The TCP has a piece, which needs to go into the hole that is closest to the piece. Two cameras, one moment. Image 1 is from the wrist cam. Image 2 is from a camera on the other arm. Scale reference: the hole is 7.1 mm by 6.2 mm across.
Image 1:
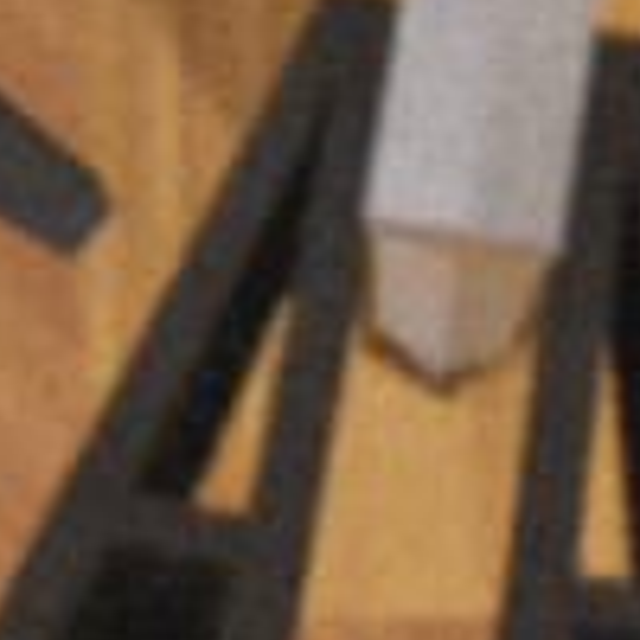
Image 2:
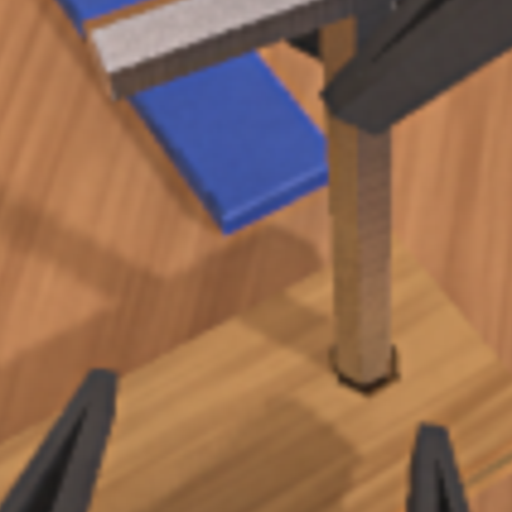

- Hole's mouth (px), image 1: (448, 300)
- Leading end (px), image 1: (451, 300)
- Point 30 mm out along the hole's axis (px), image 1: (397, 272)
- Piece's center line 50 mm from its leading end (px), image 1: (472, 171)
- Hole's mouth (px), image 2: (364, 364)
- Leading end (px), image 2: (364, 361)
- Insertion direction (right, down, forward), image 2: [0.00, 0.56, 0.83]
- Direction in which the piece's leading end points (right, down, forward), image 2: [0.08, 0.59, 0.81]
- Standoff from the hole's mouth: 0 mm
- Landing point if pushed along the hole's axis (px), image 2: (363, 362)
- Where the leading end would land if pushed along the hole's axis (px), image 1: (451, 301)

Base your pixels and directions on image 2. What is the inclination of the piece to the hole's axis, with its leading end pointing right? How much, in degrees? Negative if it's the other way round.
5

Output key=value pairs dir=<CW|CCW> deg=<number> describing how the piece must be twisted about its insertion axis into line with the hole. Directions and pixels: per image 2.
dir=CCW deg=10

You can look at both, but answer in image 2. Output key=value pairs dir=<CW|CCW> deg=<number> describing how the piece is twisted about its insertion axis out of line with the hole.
dir=CW deg=10

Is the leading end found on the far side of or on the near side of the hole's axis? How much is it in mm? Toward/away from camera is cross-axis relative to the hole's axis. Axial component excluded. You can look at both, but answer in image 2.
0 mm

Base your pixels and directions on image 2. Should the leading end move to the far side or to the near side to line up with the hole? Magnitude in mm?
0 mm

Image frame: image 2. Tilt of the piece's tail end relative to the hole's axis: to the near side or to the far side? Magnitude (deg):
Far side, 1 degree

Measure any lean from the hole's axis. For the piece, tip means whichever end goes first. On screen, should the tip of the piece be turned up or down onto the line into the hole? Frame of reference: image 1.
up

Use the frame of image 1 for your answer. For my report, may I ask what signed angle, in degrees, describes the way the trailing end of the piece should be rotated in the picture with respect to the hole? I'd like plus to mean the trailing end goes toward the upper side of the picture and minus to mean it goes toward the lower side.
-3°

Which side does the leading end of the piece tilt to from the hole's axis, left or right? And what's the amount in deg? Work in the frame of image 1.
Left, 4 degrees
